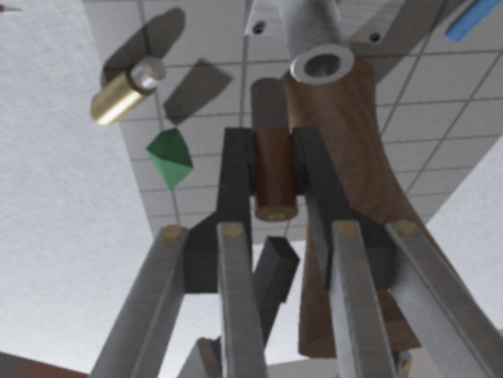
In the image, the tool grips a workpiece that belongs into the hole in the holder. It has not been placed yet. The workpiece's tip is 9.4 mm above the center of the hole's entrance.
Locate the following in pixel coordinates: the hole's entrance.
x=322, y=66

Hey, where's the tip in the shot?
x=267, y=87

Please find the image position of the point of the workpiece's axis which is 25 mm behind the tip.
x=271, y=144

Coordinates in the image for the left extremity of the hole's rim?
x=303, y=69

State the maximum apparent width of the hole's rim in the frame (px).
39

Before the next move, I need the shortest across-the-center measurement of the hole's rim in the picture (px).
23

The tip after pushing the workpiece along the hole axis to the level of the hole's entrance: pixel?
x=264, y=68

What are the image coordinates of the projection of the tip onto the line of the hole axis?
x=327, y=84

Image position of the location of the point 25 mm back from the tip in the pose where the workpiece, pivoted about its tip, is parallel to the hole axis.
x=276, y=144

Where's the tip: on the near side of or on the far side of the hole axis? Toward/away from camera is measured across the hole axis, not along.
near side

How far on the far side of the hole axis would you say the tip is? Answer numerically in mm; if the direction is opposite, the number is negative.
-6

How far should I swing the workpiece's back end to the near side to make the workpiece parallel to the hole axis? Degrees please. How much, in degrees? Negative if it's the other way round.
-1.4

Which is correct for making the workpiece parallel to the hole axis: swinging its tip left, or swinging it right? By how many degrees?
3.6° left

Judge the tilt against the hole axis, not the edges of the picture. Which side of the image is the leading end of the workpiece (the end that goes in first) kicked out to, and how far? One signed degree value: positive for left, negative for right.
-3.6°
